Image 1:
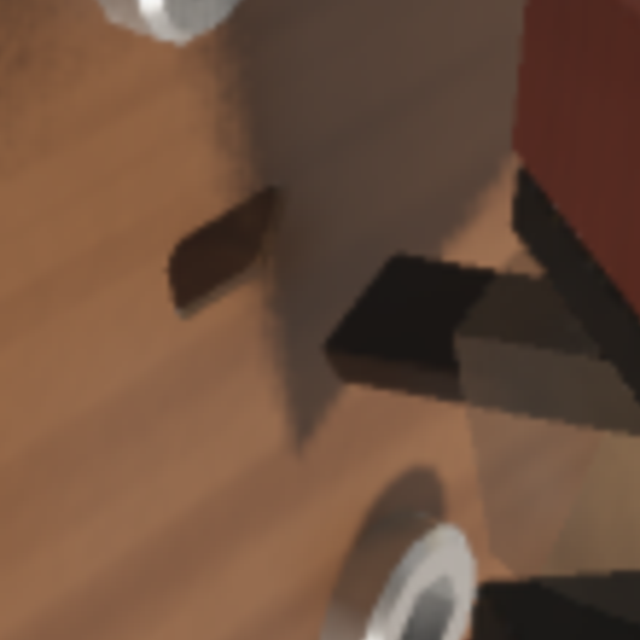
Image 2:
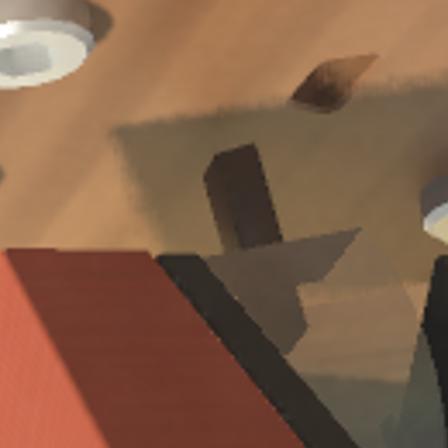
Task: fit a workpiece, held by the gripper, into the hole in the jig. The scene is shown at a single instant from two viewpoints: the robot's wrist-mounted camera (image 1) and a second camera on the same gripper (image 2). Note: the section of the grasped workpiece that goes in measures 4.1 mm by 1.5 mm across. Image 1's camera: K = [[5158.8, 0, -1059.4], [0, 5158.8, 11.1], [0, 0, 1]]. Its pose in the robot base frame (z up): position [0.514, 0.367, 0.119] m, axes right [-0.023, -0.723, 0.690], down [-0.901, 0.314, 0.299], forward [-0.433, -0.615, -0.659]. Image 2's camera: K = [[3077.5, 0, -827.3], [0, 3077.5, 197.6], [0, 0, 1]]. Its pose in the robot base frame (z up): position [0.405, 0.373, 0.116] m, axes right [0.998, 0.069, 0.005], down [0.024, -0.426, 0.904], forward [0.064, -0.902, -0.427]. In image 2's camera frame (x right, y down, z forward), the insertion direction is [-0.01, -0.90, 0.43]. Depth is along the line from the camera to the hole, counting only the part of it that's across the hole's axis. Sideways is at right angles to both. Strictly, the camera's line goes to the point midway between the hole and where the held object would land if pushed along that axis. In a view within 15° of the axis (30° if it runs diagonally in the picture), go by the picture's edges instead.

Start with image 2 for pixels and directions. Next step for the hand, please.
Swing the workpiece's back end 5.4 degrees left and 9.1 degrees to the near side, pivoting on its tip. Roll it 13.1 degrees clockwise, as seen from its back end. Shift the workpiece 4.2 mm right and 2.2 mm to the near side. Then guide it straight in.
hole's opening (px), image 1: [226, 253]
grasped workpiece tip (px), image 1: [361, 323]
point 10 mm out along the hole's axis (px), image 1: [613, 403]
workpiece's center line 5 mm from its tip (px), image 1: [561, 358]
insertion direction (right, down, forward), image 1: [-0.69, -0.30, 0.66]
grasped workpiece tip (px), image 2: [227, 161]
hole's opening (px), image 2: [332, 84]
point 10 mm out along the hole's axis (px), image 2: [377, 326]
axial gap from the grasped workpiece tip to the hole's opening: 1.5 mm
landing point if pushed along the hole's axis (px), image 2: [221, 127]
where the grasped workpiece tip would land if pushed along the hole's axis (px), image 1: [307, 302]
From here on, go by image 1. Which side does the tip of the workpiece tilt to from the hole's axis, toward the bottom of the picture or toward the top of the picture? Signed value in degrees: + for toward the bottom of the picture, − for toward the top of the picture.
10.6
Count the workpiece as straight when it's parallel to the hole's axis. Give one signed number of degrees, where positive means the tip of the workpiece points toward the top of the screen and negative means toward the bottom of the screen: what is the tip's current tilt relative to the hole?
-10.6
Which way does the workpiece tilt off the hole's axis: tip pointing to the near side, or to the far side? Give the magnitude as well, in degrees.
0.2 degrees to the near side
